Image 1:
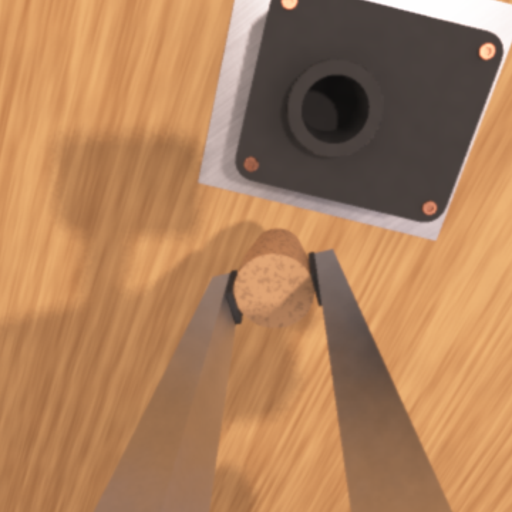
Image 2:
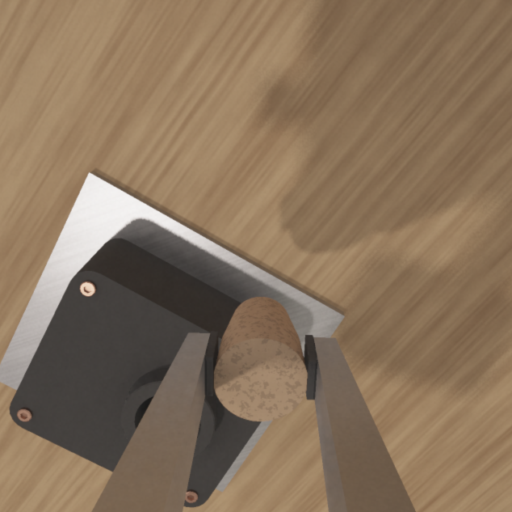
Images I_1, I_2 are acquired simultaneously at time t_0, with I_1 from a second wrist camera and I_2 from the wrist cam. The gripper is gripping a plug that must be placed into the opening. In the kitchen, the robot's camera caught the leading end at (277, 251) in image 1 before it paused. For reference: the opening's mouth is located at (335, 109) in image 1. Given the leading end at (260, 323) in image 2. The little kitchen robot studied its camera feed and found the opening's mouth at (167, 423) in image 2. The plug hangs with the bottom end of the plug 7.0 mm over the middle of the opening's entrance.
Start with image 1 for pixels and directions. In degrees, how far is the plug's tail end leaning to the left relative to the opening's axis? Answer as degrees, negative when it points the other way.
1.0

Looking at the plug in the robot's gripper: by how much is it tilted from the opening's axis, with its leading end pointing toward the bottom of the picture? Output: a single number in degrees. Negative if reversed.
0.8

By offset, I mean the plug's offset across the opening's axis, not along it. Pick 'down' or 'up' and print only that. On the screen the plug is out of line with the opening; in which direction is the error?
down
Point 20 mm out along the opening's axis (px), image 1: (342, 116)
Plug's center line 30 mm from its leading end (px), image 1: (273, 291)
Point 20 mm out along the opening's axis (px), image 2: (155, 465)
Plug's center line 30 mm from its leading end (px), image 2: (260, 381)
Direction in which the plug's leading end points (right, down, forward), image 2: [0.04, -0.39, 0.92]
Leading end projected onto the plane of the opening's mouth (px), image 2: (261, 313)
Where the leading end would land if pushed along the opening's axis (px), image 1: (278, 243)
